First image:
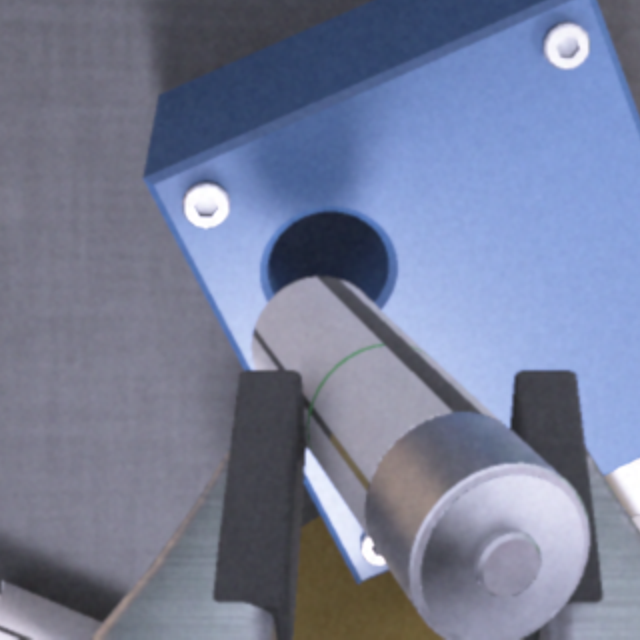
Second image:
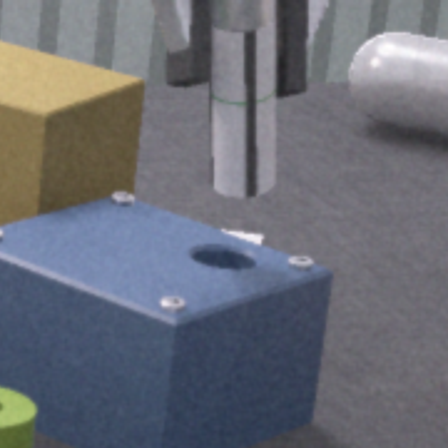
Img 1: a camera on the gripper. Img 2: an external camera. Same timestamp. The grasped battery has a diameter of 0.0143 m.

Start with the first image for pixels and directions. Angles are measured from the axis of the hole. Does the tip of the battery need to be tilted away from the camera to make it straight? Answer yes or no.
no

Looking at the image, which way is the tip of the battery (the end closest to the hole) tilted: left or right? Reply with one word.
left

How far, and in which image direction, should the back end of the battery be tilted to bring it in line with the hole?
13° to the left

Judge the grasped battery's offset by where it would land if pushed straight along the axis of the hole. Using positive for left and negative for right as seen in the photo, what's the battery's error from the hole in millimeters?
+3 mm

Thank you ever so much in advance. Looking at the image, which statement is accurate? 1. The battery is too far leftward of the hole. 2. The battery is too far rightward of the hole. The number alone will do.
1
